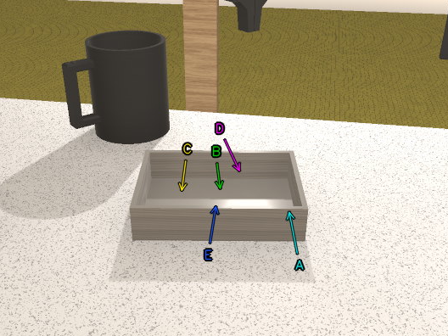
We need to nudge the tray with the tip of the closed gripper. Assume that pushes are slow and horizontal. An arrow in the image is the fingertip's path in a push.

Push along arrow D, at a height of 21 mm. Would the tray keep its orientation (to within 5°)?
No
